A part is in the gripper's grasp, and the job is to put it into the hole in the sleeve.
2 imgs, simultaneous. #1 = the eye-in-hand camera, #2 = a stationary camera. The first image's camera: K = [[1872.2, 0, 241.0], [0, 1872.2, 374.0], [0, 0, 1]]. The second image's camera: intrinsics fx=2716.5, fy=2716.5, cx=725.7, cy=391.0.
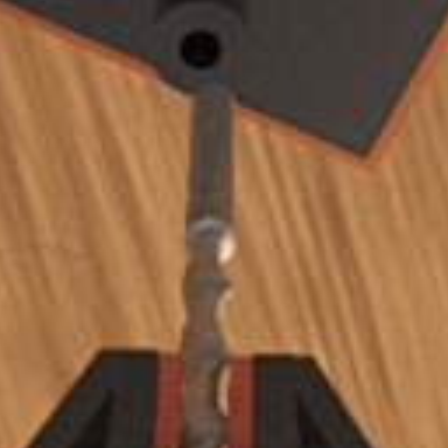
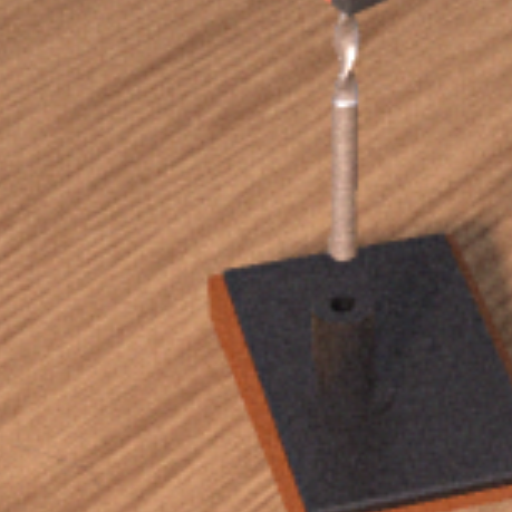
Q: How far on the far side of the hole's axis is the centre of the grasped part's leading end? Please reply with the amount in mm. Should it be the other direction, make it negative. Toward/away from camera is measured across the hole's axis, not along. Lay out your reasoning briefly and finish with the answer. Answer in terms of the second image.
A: The second image: leading end at (343, 254), hole at (342, 303)
The first image: leading end at (213, 103), hole at (200, 49)
Let g be the gap along the axis, d the offset away from the second image's camera, and s the offset to the right in the second image
s ≈ 0.4 mm
In the second image it looks 5.9 mm out along the axis: 0.78 g + 0.62 d = 5.9
In the first image it looks 3.7 mm out along the axis: 0.41 g - 0.51 d - 0.76 s = 3.7
Solving: g = 8.4 mm, d = -1.1 mm
=> -1.1

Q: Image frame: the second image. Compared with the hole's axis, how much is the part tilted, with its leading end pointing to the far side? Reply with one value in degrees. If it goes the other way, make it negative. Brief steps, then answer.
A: Leading end at (343, 254)
30 mm back along its center line: (346, 40)
If it were straight, that would be at (333, 44)
The difference has a component of 4.4 px to the far side
At about 4.89 px/mm, that's 4.4 / 4.89 = 0.9 mm
Its rear end leans asin(0.9 / 30) = 2° that way, so its leading end points to the near side
=> -2

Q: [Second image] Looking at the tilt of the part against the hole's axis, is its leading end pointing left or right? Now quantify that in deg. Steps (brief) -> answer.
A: Leading end at (343, 254)
30 mm back along its center line: (346, 40)
If it were straight, that would be at (333, 44)
The difference has a component of 12.7 px right
At about 8.91 px/mm, that's 12.7 / 8.91 = 1.4 mm
Its rear end leans asin(1.4 / 30) = 3° that way, so its leading end points left
=> 3° left

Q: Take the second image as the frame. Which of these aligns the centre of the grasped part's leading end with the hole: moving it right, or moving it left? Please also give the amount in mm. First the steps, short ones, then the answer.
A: Leading end at (343, 254), hole at (342, 303)
Gap along the axis ≈ 8.4 mm
Pushed straight in, it lands at (345, 309)
Its miss has a component of 2.9 px right
Scale that way ≈ 8.25 px/mm
Offset = 2.9 / 8.25 = 0.4 mm
=> 0.4 mm left
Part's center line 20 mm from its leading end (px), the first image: (210, 227)
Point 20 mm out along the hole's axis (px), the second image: (336, 171)
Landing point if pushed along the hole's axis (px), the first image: (215, 54)
